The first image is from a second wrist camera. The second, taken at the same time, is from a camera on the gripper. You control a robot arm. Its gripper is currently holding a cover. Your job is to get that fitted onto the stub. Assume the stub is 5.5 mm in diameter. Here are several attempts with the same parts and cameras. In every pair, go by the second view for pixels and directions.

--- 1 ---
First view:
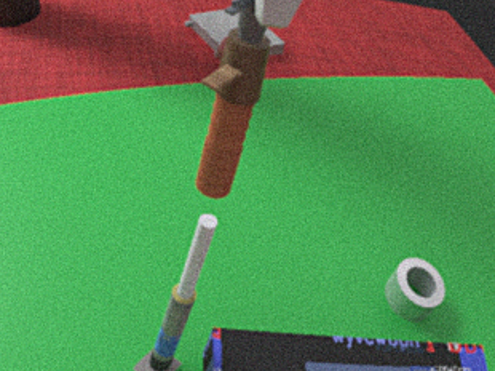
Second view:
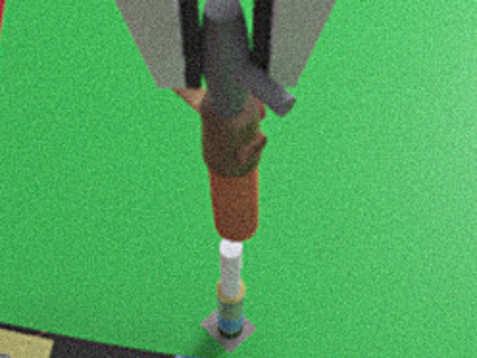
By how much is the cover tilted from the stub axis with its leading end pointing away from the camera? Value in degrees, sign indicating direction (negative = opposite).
-2

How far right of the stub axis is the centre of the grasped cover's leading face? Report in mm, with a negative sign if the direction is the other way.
1.2

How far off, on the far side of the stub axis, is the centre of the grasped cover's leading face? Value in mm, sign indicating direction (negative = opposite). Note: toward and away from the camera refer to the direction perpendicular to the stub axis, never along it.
1.3

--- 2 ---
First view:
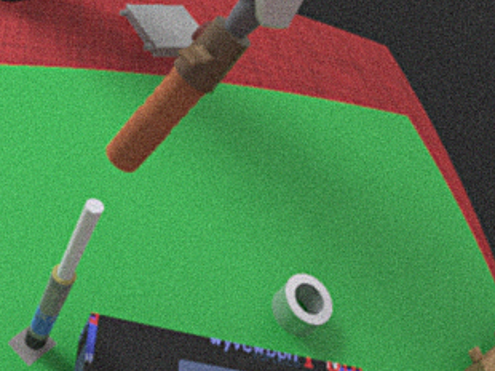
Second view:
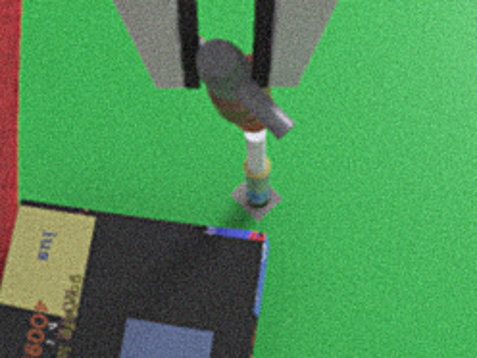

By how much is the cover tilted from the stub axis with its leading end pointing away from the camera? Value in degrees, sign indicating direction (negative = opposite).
13

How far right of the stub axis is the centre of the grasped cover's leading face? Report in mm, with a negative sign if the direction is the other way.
-0.2

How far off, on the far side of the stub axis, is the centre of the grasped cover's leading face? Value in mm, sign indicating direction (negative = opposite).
-1.4

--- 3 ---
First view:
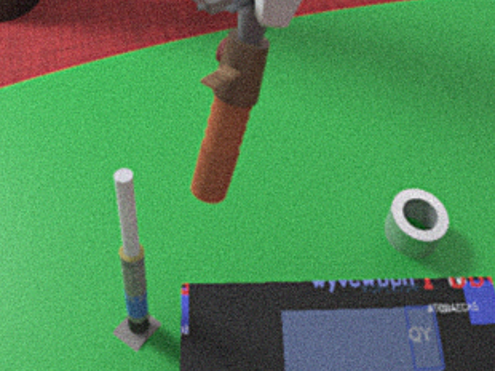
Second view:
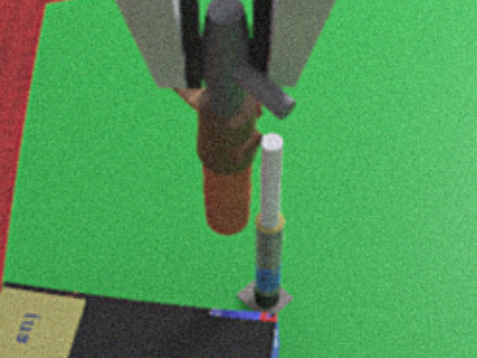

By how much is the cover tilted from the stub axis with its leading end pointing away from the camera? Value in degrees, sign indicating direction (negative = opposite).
11

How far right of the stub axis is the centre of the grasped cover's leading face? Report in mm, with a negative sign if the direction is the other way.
-10.9

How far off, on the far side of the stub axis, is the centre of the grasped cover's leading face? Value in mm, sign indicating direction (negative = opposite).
-22.8

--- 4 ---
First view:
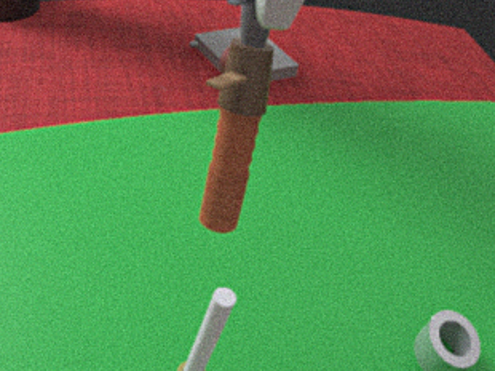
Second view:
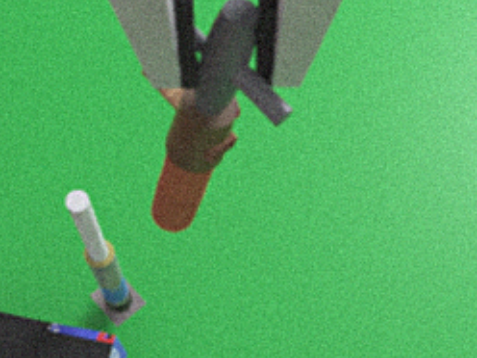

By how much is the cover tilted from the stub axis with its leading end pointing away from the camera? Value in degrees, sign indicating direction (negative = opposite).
3

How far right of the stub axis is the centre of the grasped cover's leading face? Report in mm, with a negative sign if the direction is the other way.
20.9

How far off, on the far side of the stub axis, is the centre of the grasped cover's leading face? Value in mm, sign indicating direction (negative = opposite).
-9.6

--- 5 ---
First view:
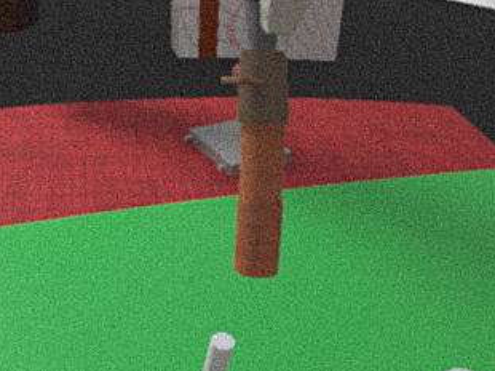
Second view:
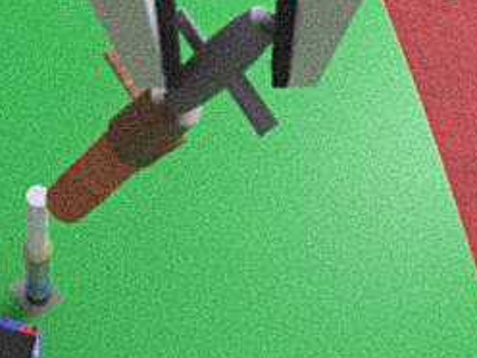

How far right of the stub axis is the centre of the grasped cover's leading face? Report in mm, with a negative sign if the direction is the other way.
6.7

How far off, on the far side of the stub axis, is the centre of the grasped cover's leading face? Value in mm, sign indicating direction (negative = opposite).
-7.4
